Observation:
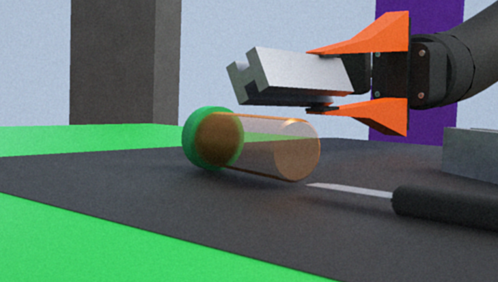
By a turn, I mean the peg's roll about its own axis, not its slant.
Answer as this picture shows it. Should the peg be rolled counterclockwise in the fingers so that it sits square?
no
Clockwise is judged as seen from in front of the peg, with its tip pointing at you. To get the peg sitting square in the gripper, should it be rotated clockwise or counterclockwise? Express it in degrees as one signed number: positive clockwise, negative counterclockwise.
28
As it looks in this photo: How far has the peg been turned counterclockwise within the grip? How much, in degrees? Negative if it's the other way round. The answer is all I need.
28
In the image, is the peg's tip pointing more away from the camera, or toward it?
toward
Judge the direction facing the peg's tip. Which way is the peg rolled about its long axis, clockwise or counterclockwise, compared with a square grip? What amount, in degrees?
counterclockwise, 28 degrees
